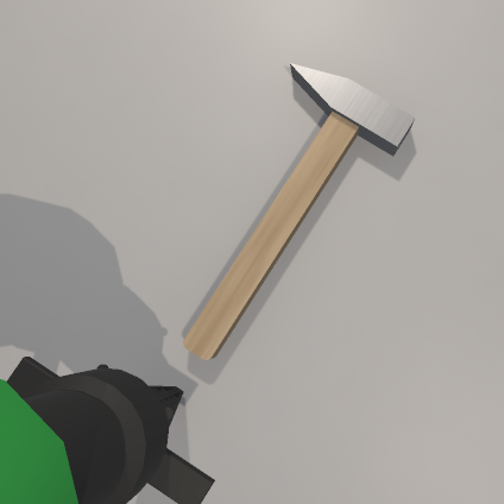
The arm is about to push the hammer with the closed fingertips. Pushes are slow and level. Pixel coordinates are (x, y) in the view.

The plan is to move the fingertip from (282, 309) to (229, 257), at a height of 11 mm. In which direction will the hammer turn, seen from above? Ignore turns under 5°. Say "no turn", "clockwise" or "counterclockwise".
clockwise
